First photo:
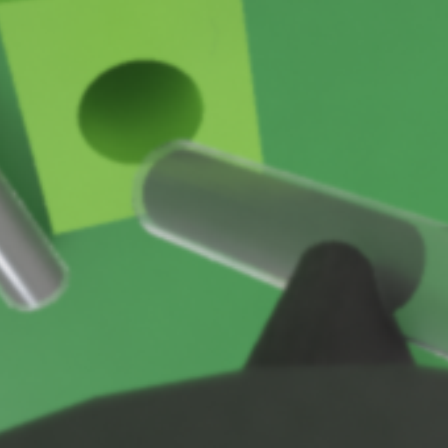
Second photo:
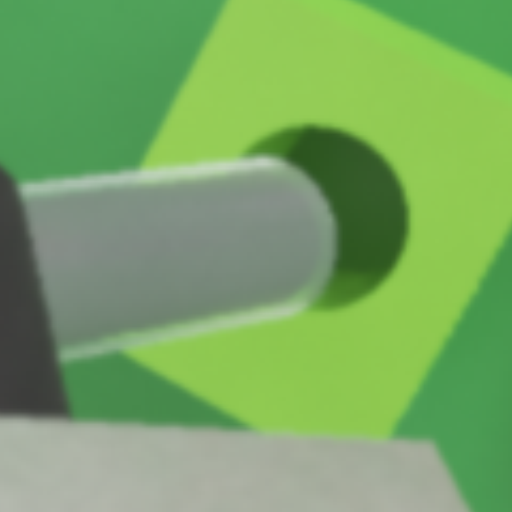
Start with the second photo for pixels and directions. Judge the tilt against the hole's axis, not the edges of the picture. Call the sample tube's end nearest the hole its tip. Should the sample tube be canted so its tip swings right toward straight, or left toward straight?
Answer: Left
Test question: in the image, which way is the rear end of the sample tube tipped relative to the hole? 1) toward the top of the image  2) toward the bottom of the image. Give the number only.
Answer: 2
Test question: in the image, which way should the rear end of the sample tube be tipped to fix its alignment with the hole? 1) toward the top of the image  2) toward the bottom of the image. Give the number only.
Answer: 1
